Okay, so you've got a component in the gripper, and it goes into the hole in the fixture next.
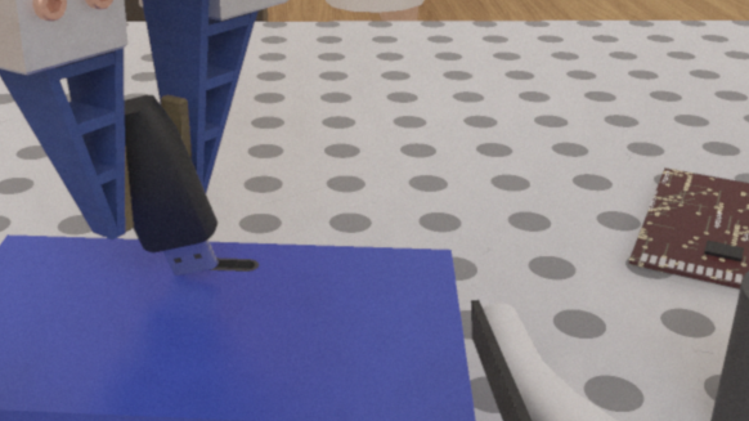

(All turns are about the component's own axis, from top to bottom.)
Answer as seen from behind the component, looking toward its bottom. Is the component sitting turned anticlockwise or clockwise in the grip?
Anticlockwise
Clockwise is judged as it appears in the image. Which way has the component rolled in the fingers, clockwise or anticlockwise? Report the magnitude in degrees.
30° anticlockwise
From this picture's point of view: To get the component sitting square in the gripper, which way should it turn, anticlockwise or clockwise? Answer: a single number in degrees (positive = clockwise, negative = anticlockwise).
+30
